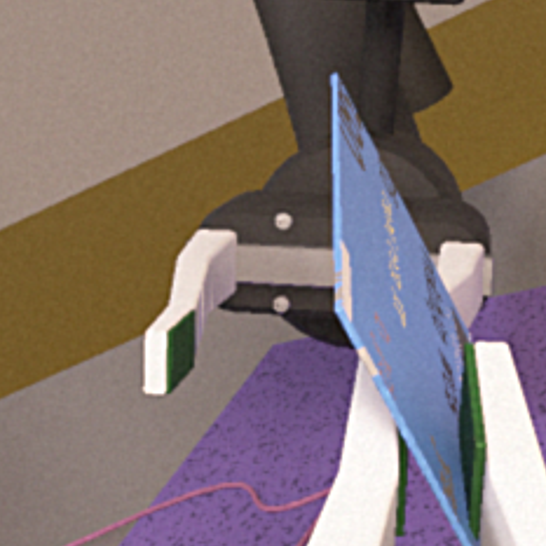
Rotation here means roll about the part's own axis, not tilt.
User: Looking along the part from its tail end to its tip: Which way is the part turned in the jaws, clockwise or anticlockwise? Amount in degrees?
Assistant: Anticlockwise, 28.0 degrees
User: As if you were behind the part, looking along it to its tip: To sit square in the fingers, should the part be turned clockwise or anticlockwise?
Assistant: Clockwise
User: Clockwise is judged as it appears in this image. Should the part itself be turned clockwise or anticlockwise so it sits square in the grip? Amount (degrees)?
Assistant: Clockwise, 28.0 degrees
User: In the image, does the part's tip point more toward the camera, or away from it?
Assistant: Away
